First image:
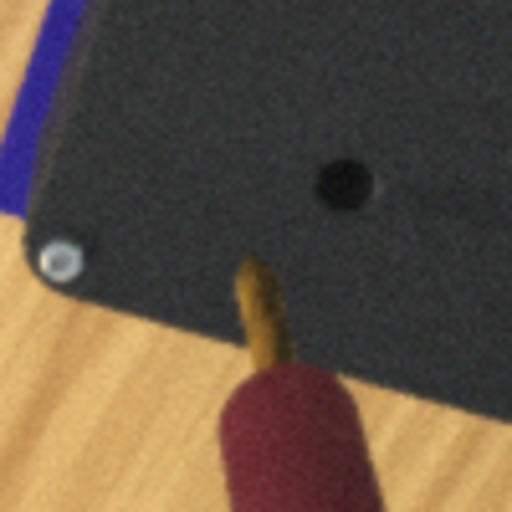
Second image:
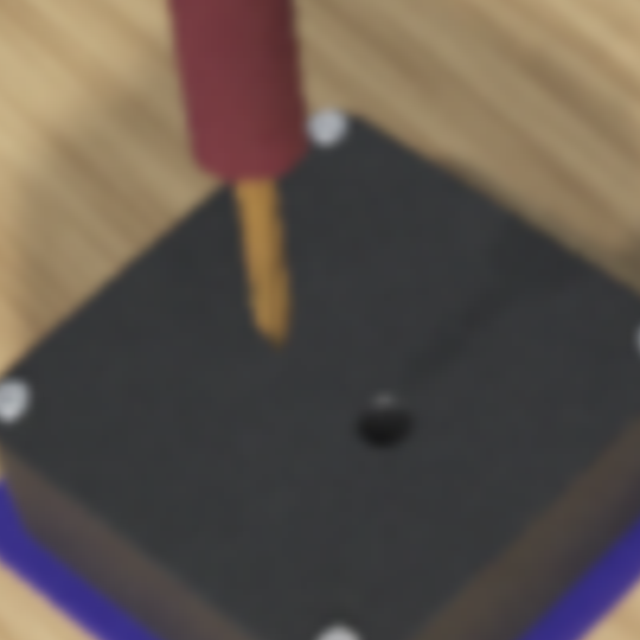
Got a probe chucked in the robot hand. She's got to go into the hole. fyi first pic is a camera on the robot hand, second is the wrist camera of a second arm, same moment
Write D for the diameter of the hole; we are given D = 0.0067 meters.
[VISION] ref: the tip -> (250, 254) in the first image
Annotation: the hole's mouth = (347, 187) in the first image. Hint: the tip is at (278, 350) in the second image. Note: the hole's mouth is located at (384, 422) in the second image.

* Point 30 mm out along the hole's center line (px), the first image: (364, 312)
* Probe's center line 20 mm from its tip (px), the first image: (271, 349)
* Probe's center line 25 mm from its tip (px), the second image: (257, 200)
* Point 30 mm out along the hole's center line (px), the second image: (363, 277)
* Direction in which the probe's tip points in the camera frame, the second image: [0.01, 0.49, 0.87]
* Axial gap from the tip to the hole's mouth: 28 mm
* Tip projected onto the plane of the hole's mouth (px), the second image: (305, 481)
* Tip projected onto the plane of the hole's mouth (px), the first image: (245, 143)

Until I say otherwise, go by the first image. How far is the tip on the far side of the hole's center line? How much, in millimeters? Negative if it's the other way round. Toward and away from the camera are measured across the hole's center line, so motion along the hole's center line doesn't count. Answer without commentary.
-7

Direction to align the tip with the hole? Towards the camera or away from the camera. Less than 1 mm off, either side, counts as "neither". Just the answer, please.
Away

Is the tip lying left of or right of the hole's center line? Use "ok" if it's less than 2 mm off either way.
Left

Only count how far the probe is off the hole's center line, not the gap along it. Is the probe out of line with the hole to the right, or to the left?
left

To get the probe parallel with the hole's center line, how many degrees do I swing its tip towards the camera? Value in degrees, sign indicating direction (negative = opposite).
0

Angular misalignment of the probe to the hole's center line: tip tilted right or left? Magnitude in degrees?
5° left
